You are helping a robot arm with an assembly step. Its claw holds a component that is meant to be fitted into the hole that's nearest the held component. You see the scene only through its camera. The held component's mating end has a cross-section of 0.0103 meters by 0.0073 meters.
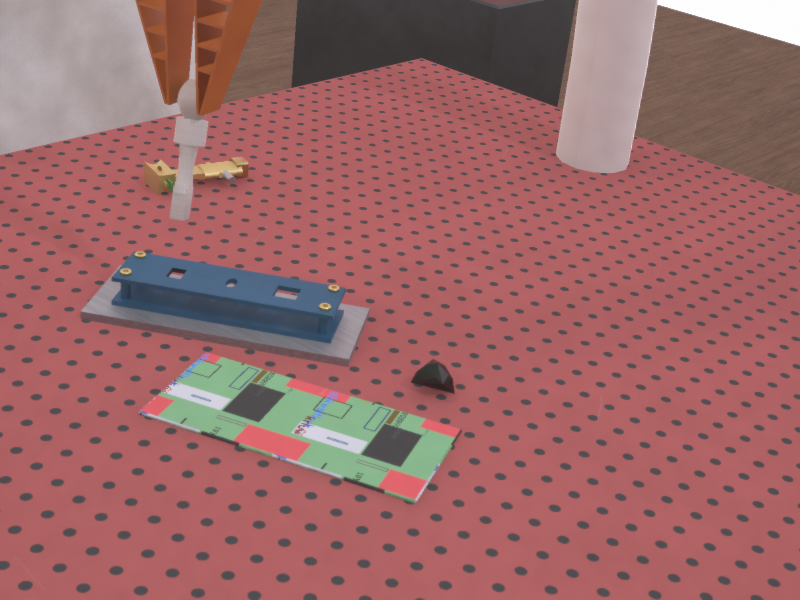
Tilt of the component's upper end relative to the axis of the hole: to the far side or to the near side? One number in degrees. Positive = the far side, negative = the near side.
16.4
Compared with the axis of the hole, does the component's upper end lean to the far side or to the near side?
Far side
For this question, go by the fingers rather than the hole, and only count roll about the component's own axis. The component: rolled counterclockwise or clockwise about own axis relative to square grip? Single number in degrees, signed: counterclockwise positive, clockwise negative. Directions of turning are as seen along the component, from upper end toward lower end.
21.3
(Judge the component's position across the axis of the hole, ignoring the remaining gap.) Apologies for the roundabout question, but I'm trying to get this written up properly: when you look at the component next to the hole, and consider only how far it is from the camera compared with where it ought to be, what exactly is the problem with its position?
It's too far from the camera
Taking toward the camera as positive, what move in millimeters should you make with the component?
3.2 mm
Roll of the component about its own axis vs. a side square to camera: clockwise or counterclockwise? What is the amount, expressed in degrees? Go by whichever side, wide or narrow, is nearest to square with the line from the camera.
15.8 degrees clockwise
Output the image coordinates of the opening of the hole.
[176, 273]
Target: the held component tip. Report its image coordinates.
[179, 218]
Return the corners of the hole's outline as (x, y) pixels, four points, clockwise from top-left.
[172, 267], [187, 270], [180, 278], [165, 276]
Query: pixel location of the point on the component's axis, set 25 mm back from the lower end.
[185, 169]
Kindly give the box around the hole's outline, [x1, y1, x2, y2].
[165, 267, 187, 278]
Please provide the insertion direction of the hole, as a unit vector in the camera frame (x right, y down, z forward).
[-0.11, 0.88, 0.46]
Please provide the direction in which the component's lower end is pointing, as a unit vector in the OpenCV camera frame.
[-0.16, 0.97, 0.18]
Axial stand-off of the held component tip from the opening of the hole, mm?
29.4 mm
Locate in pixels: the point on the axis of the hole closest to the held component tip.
[177, 221]
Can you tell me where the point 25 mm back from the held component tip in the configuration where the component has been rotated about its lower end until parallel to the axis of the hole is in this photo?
[180, 172]
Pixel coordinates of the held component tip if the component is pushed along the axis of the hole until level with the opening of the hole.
[177, 270]
